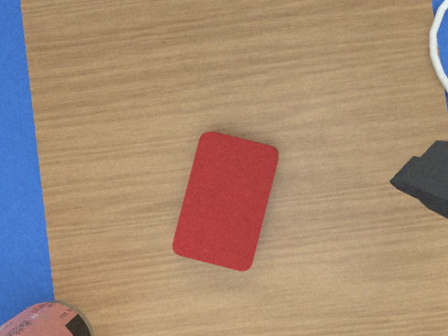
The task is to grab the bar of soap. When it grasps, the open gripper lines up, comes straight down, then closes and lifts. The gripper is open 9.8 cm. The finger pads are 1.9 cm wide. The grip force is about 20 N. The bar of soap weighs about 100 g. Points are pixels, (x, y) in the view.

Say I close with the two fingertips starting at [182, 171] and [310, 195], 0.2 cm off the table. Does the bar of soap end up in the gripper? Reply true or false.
true
